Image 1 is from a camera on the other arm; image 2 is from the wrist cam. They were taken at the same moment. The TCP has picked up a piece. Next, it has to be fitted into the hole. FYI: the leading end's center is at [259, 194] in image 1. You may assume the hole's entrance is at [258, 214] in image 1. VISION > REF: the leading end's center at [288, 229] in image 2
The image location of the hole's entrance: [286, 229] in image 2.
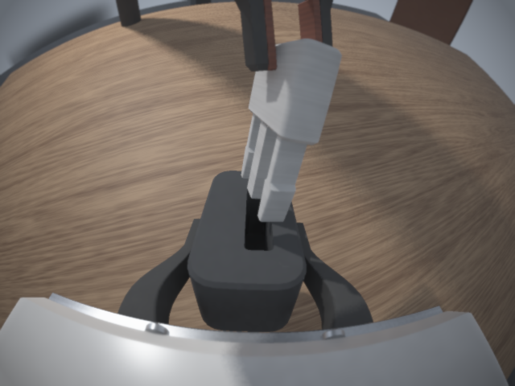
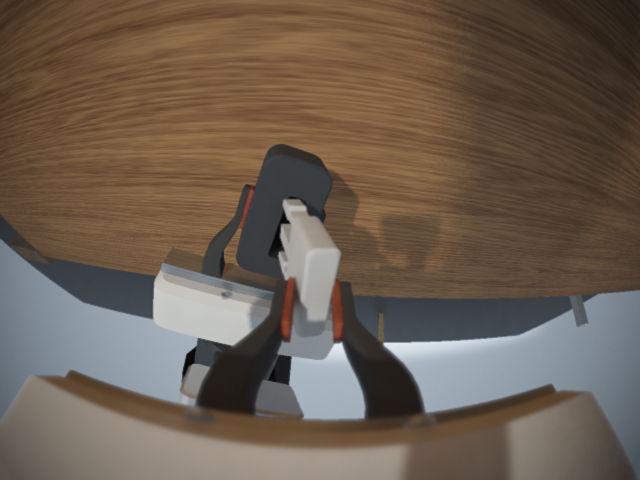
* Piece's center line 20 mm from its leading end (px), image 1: [272, 138]
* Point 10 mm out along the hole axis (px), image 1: [260, 188]
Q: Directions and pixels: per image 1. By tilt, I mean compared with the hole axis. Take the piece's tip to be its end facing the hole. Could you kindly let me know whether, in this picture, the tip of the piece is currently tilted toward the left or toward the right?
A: The tip is tilted toward the left.
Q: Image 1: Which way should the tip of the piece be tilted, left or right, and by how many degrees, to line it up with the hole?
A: Right, 8 degrees
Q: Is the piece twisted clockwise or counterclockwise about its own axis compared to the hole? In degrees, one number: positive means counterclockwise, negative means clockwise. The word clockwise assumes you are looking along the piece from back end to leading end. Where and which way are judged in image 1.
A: 14
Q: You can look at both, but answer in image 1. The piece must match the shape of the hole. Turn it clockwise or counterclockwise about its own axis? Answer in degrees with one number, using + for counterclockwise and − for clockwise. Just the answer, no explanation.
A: -14
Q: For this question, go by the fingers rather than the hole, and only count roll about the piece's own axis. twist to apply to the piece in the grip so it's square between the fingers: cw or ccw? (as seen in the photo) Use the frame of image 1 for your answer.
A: ccw
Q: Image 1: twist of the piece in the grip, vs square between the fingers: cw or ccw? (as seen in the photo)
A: cw
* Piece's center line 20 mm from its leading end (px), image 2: [298, 253]
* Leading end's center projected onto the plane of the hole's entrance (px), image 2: [288, 224]
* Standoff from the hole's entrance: 5.9 mm
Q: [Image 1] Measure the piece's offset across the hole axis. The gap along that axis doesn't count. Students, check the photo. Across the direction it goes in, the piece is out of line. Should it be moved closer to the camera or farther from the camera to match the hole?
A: Closer
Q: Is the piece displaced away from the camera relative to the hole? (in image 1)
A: Yes
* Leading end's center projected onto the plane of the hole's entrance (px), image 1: [258, 208]
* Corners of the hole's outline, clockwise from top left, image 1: [247, 188], [268, 189], [274, 250], [243, 250]
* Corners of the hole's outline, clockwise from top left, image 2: [289, 195], [307, 200], [283, 260], [267, 256]
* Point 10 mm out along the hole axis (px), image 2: [286, 240]
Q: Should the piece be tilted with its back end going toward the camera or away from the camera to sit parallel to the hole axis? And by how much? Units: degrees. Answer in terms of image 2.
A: 1° toward
